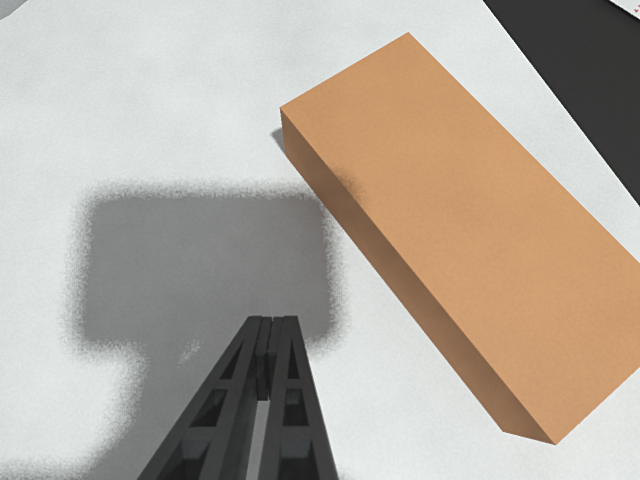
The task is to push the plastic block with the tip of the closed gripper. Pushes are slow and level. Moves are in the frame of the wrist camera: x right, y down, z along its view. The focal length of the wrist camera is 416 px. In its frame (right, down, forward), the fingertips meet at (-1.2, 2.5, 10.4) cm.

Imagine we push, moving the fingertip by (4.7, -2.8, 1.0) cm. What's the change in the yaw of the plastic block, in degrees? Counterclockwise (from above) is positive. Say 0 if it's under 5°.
0

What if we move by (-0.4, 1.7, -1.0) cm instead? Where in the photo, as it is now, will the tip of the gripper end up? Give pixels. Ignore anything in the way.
(251, 422)
